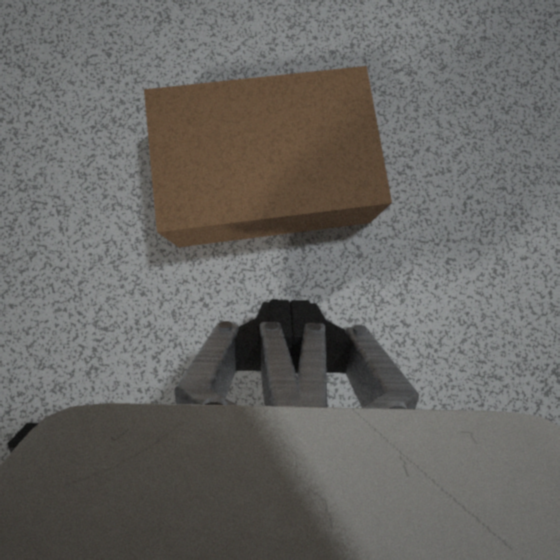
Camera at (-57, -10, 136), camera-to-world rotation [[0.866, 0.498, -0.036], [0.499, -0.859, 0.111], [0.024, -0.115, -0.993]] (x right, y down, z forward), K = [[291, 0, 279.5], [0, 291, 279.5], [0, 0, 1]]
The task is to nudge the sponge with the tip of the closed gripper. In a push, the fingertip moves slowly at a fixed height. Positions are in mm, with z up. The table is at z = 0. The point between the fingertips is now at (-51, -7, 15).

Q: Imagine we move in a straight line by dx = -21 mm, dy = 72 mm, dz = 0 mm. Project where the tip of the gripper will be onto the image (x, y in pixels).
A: (329, 150)

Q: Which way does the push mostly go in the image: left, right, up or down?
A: up

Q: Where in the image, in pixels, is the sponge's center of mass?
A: (267, 162)

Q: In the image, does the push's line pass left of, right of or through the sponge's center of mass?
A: Right of it

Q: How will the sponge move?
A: It slides, and turns counterclockwise by about 35° (seen from above).
